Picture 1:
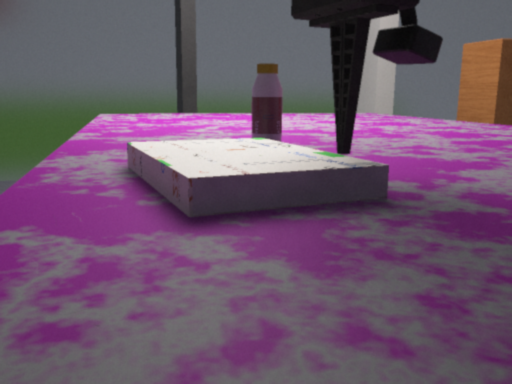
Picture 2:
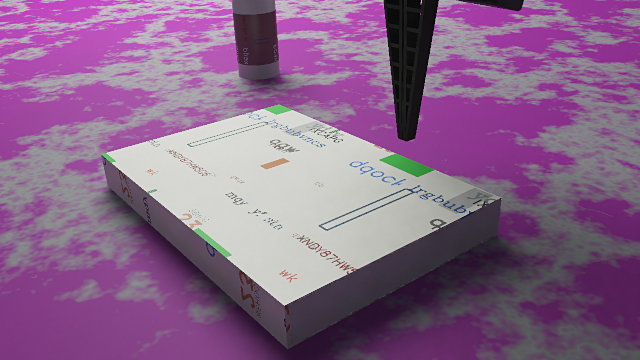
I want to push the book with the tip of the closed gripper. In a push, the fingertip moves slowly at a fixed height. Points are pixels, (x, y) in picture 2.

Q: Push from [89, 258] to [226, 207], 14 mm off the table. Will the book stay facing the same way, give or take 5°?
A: Yes.
